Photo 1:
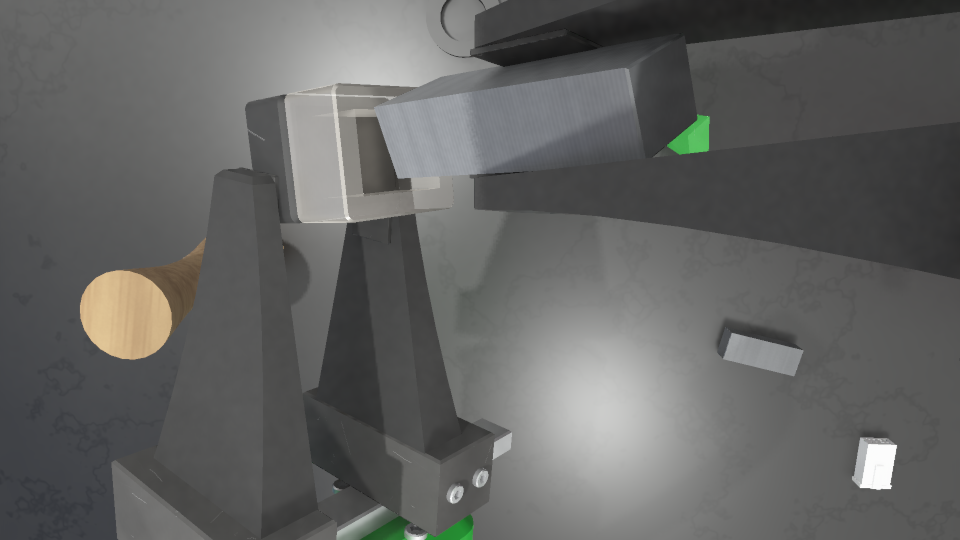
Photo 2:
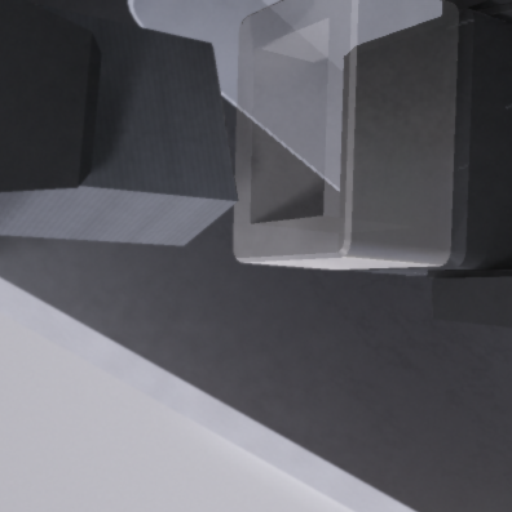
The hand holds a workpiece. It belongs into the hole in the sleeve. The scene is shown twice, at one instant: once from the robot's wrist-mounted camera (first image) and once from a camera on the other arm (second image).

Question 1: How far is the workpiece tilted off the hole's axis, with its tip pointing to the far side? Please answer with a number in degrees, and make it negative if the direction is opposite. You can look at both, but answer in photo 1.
1
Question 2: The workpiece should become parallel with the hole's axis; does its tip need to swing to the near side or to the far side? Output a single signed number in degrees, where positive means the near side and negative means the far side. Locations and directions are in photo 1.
1
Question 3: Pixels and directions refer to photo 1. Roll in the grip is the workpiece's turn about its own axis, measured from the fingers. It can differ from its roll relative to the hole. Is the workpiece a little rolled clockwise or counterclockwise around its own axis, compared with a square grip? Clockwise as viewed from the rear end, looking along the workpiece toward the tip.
Counterclockwise
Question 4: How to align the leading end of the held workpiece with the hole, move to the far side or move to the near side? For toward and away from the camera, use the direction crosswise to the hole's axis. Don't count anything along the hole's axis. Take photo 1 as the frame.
Far side
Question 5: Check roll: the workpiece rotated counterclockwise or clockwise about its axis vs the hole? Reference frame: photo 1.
Counterclockwise
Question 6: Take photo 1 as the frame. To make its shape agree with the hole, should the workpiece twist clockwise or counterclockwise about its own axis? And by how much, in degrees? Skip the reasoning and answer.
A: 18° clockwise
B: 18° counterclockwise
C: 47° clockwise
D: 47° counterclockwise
A
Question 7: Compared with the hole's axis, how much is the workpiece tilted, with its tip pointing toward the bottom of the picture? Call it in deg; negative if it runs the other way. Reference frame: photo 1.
0
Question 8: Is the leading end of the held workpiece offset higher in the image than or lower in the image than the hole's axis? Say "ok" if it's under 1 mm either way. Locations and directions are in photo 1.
Higher
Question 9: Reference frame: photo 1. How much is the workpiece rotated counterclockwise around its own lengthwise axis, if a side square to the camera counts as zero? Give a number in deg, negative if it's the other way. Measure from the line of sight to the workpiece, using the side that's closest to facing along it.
14
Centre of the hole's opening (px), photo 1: [400, 151]
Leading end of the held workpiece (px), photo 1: [418, 126]
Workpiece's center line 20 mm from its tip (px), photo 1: [528, 112]
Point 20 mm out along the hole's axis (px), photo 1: [502, 140]
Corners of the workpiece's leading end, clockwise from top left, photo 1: [372, 107], [439, 77], [459, 143], [396, 178]
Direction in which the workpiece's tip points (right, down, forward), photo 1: [-0.76, -0.05, 0.65]
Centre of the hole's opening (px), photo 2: [287, 127]
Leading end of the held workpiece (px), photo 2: [200, 147]
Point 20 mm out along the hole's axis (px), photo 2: [59, 83]
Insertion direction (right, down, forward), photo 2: [0.75, 0.00, 0.66]
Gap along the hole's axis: 0.0069 m
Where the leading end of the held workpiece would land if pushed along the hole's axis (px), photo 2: [268, 158]
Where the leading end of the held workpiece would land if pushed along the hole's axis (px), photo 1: [386, 130]
